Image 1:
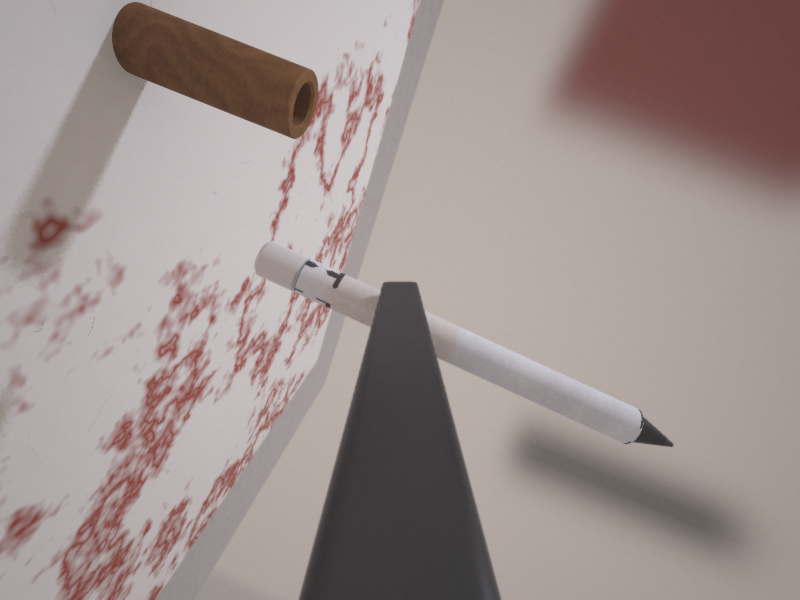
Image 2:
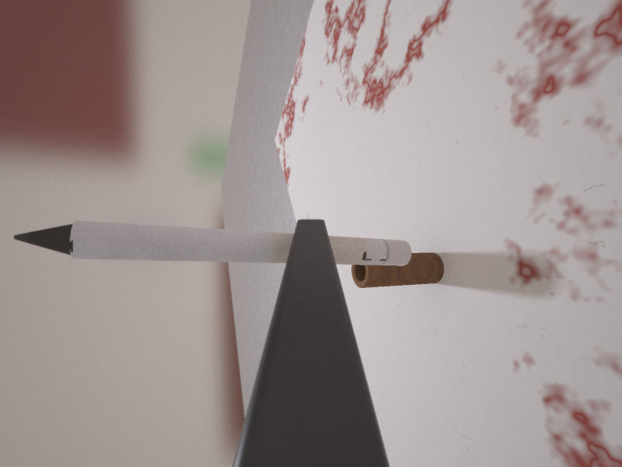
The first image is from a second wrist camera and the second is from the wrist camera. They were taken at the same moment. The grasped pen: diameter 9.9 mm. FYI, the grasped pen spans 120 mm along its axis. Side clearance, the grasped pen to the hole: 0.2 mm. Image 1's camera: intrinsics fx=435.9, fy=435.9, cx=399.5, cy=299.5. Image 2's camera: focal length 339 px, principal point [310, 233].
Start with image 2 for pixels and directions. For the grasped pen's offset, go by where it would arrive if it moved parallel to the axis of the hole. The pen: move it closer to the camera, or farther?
Farther
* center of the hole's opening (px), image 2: [359, 270]
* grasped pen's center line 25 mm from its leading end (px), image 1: [347, 296]
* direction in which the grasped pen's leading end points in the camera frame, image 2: [0.91, 0.06, 0.41]
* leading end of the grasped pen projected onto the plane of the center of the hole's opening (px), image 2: [409, 252]

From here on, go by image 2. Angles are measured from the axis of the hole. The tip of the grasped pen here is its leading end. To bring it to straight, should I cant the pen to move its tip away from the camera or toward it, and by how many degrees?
Tip toward the camera, 2°
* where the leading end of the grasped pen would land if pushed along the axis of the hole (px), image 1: [253, 253]

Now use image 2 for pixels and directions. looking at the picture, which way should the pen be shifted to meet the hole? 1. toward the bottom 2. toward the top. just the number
1

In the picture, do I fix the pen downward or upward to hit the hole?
Fix it downward in the picture.
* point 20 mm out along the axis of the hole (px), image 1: [377, 134]
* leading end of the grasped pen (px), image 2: [404, 252]
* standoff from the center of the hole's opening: 2.4 mm
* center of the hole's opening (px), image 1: [304, 105]
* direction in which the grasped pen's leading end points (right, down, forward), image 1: [-0.91, -0.42, 0.00]
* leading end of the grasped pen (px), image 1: [262, 256]
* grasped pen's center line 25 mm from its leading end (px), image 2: [349, 250]
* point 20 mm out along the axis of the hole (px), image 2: [322, 272]

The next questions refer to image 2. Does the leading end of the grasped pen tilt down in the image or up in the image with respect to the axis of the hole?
down

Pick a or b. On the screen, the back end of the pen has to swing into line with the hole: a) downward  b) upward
a
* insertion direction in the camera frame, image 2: [0.92, 0.01, 0.38]

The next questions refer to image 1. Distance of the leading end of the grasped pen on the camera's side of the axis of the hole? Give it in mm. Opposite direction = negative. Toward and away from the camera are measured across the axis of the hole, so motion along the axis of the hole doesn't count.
-0.5

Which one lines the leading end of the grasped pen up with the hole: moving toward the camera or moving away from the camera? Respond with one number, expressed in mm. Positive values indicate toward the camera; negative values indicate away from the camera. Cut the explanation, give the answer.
0.5
